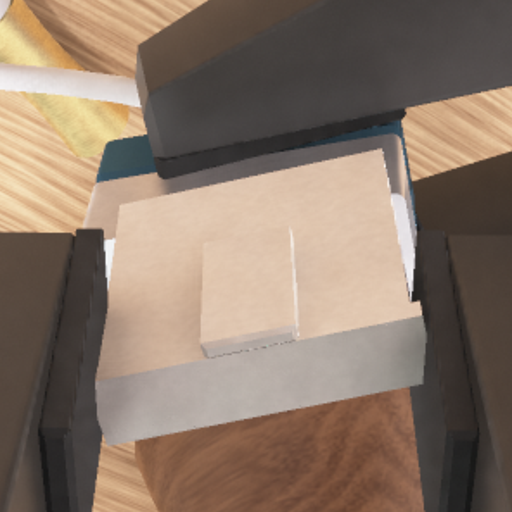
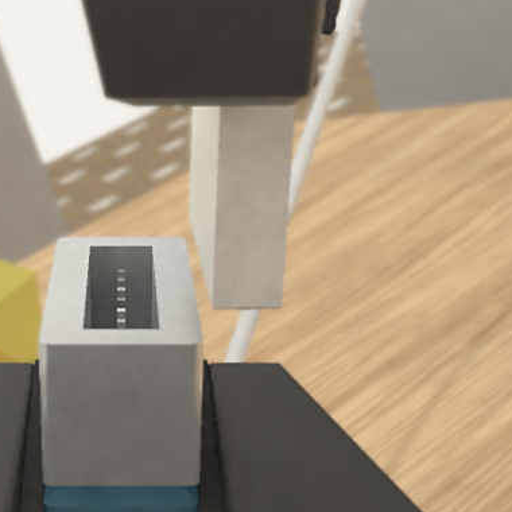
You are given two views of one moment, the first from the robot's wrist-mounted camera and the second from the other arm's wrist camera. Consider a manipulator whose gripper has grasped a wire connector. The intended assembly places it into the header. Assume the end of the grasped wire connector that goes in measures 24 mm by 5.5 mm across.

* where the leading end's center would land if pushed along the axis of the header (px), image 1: [258, 186]
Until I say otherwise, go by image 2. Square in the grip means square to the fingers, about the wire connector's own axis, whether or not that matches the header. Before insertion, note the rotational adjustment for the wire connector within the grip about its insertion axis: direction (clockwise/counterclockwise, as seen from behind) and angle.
Clockwise, 14°
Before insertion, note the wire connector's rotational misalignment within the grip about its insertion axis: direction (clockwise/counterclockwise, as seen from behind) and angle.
Counterclockwise, 14°
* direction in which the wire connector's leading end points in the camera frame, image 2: [0.00, 0.89, 0.46]
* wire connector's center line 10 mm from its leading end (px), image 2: [235, 146]
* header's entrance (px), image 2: [121, 283]
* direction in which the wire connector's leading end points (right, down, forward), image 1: [-0.02, -0.55, 0.83]
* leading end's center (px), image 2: [230, 259]
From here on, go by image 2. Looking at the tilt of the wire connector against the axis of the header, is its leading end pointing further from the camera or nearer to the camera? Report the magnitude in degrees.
3° further
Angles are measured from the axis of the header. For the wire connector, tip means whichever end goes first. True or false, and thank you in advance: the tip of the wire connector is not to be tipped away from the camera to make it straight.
True
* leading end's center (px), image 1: [256, 202]
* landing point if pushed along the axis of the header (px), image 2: [229, 292]
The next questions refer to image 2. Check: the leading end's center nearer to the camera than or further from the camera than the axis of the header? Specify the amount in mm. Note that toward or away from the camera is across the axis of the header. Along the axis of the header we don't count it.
2.3 mm nearer
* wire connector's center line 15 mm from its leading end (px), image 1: [258, 287]
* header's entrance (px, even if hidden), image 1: [250, 278]
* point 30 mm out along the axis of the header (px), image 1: [232, 474]
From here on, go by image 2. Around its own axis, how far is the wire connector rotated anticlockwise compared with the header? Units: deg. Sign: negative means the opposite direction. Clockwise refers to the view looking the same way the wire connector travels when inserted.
1
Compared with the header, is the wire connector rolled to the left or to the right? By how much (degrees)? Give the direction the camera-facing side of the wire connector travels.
1° right
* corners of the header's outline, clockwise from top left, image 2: [90, 246], [152, 246], [159, 329], [82, 329]
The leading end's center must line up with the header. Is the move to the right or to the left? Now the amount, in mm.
9.7 mm left
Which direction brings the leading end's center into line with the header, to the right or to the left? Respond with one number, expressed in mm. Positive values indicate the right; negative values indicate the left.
-9.7
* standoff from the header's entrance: 3.0 mm
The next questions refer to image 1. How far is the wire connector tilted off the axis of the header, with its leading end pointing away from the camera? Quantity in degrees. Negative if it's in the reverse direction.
1
